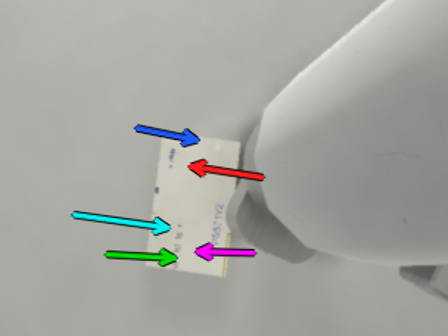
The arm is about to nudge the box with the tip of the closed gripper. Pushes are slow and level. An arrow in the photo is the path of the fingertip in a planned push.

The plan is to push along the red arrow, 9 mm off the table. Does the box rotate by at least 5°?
Yes.
